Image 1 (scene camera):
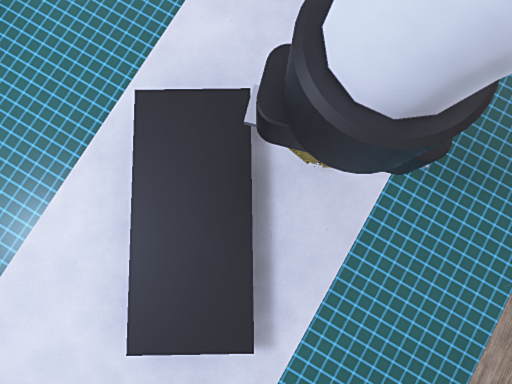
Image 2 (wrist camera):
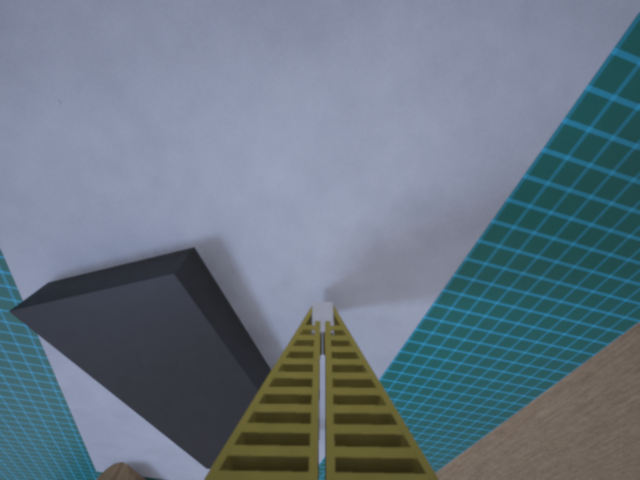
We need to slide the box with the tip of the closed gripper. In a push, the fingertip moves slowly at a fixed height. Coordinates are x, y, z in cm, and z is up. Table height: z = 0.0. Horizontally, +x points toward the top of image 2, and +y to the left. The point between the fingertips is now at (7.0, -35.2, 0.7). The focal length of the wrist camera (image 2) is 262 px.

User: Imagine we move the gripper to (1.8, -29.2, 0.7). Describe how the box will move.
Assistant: It slides along with almost no turn.

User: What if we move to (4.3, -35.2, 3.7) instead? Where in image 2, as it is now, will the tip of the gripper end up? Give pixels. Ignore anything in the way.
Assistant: (322, 399)

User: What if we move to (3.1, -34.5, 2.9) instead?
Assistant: (308, 396)
